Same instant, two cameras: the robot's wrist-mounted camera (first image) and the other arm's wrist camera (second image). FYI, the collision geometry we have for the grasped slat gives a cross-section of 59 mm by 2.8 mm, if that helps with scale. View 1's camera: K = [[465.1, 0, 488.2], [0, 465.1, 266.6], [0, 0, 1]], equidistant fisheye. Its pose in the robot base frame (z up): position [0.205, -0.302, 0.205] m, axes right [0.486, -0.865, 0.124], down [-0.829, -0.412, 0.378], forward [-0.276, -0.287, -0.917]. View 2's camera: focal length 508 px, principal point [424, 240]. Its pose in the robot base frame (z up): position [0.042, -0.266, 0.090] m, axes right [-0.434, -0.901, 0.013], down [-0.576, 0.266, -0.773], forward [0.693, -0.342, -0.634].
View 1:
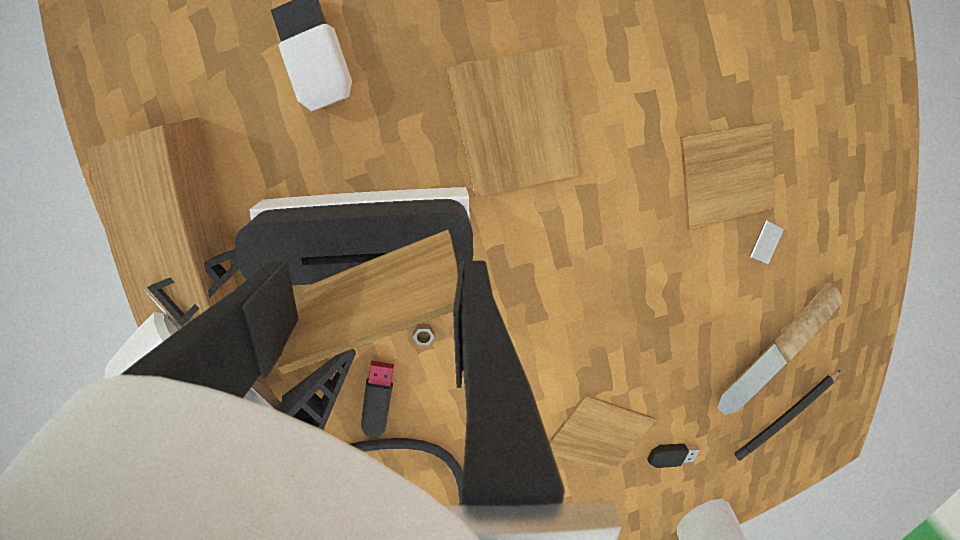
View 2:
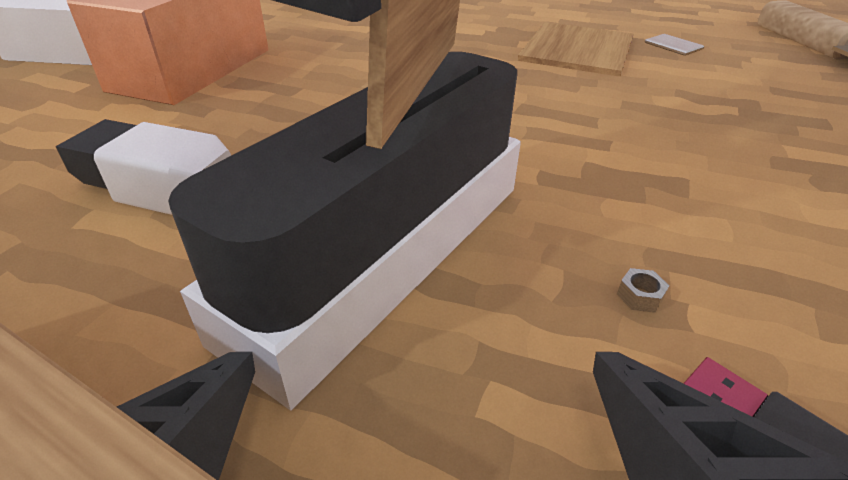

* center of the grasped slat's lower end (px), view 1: [375, 262]
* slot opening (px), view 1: [376, 257]
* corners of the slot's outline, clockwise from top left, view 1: [301, 257], [454, 249], [454, 257], [302, 265]
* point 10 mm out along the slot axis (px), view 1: [373, 267]
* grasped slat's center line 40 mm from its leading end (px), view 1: [368, 321]
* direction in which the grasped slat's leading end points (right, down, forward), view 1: [-0.16, -0.45, 0.88]
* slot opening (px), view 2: [418, 105]
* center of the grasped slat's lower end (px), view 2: [418, 85]
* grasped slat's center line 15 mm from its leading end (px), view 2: [425, 14]
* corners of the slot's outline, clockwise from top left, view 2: [321, 157], [478, 65], [489, 68], [334, 163]
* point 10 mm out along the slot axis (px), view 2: [419, 62]
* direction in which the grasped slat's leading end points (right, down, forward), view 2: [-0.10, 0.76, 0.64]
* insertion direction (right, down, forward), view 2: [-0.01, 0.77, 0.63]
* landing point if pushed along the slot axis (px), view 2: [418, 105]
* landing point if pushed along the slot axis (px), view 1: [376, 257]

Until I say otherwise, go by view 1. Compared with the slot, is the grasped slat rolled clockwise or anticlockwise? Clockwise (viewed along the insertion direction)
anticlockwise

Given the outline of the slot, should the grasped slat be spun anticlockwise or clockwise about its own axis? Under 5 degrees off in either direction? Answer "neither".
clockwise

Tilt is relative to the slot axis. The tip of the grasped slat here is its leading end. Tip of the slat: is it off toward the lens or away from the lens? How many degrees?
Toward the lens, 4°

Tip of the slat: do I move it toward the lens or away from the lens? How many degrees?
Away from the lens, 4°

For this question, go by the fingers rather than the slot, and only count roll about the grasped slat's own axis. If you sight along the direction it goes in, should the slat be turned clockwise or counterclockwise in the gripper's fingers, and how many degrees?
Clockwise, 19 degrees

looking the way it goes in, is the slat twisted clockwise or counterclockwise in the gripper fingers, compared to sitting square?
counterclockwise

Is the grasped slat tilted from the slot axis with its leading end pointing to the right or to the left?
left

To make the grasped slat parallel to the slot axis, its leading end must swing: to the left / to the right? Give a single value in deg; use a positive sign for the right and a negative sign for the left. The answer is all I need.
3

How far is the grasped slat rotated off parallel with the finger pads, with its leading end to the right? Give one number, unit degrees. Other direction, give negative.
-9
